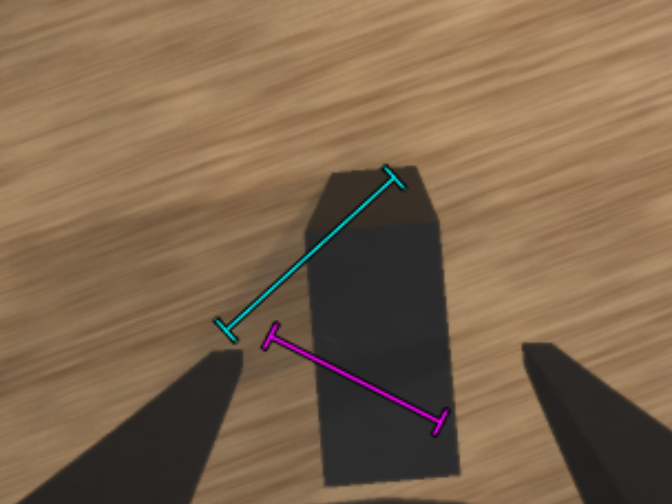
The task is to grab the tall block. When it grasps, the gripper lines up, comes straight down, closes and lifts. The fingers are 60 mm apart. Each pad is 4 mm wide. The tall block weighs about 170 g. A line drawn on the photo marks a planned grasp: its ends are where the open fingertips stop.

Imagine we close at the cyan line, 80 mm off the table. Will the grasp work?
No
